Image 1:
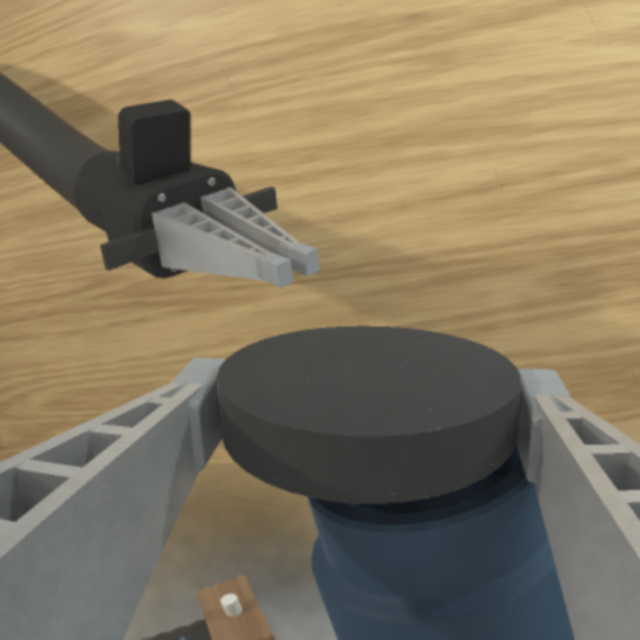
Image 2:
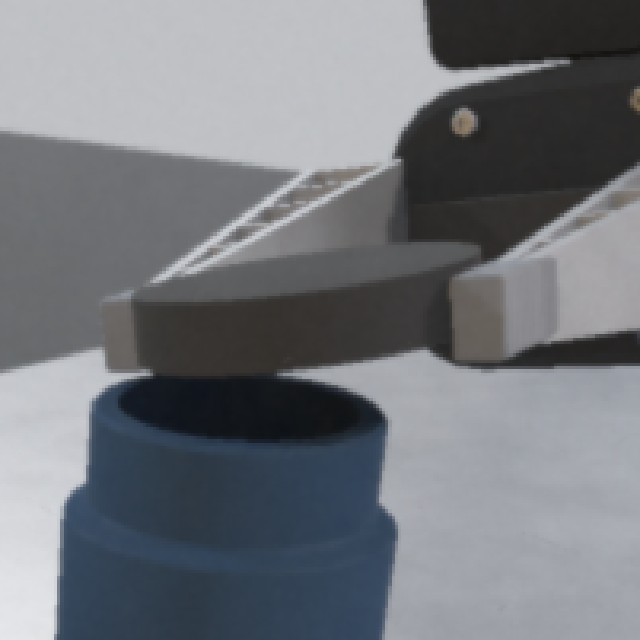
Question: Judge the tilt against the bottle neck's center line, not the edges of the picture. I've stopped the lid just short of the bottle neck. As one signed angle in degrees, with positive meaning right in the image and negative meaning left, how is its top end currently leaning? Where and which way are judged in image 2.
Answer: -11°
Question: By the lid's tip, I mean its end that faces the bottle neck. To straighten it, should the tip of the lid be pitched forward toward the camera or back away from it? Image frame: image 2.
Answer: The tip should be pitched back away from the camera.
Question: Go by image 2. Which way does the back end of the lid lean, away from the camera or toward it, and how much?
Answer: Away from the camera, 5 degrees.
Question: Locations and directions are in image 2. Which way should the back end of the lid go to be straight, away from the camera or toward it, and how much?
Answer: Toward the camera, 5 degrees.
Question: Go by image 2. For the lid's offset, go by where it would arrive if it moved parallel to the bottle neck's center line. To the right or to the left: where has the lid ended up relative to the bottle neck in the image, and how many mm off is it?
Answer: To the right, 9.4 mm
